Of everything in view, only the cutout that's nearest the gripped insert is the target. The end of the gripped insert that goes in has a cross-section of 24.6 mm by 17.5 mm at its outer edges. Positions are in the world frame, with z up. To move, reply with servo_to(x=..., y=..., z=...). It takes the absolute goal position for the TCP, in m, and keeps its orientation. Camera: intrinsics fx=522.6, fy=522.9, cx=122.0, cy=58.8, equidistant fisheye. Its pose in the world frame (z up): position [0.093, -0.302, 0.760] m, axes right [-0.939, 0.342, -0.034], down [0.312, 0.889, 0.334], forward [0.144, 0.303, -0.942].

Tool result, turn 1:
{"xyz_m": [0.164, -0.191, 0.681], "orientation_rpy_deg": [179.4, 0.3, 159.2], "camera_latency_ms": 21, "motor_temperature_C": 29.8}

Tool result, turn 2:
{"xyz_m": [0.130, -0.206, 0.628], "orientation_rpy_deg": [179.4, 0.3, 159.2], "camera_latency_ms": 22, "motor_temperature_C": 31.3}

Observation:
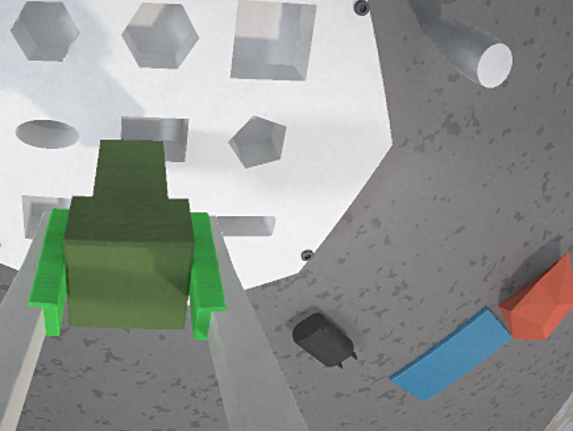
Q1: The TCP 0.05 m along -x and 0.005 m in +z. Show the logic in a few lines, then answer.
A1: Now at [0.130, -0.206, 0.628]
Move by [-0.050, 0.000, 0.005]
x: 0.130 - 0.050 = 0.080
y: -0.206 + 0.000 = -0.206
z: 0.628 + 0.005 = 0.633
Answer: servo_to(x=0.080, y=-0.206, z=0.633)
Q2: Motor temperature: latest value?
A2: 31.3 C
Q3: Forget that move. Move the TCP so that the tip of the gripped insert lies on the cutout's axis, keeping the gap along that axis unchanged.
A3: servo_to(x=0.121, y=-0.205, z=0.628)
